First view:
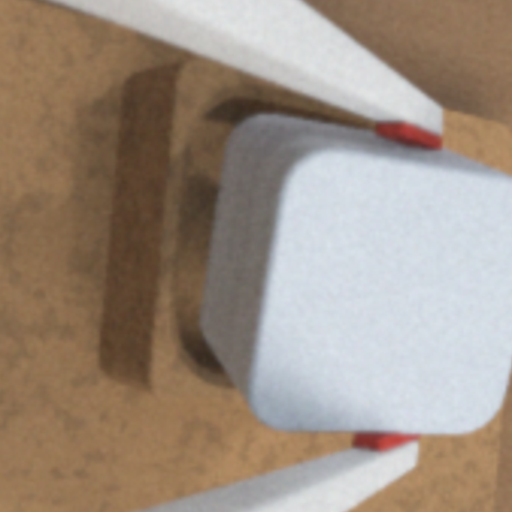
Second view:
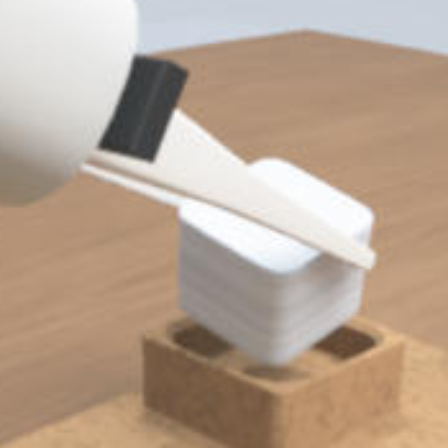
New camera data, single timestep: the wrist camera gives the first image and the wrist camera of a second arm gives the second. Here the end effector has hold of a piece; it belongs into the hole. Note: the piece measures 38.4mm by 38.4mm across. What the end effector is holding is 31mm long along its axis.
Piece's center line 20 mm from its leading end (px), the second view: (273, 246)
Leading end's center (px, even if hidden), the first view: (331, 245)
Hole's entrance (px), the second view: (274, 333)
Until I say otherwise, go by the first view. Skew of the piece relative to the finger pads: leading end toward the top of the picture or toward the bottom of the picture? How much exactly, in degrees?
Up, 14 deg
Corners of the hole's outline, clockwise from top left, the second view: (157, 332), (270, 291), (391, 336), (279, 384)
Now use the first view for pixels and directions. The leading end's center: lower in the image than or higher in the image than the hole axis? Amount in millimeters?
Higher, 0.2 mm
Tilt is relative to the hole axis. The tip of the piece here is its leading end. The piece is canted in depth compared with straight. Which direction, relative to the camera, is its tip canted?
Away from the camera
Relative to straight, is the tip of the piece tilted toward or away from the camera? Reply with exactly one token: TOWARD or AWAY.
AWAY
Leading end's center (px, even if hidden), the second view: (268, 304)
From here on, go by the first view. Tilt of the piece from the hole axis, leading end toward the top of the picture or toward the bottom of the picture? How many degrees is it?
Up, 14 deg
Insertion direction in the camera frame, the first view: [-0.67, -0.09, 0.74]
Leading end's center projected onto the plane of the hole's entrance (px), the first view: (300, 244)
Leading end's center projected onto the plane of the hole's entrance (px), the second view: (267, 336)
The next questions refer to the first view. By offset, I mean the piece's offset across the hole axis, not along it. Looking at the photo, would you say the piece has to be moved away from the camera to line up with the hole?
Yes
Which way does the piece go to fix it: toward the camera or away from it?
Away from the camera, 3.0 mm.
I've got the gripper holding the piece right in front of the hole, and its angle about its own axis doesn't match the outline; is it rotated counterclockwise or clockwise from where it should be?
It's rotated 2° counterclockwise from where it should be.
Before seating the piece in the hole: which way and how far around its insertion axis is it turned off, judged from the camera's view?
counterclockwise 2°
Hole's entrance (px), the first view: (316, 246)
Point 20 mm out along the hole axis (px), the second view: (277, 265)
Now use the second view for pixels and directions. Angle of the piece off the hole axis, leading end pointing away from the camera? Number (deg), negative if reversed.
18
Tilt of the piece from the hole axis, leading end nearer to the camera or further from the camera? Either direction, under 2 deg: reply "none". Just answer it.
Further
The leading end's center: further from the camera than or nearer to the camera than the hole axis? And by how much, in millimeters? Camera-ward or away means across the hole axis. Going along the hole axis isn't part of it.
Nearer, 2.2 mm
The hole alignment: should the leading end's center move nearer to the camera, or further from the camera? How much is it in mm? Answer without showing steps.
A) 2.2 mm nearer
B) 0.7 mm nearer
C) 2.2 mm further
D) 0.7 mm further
C
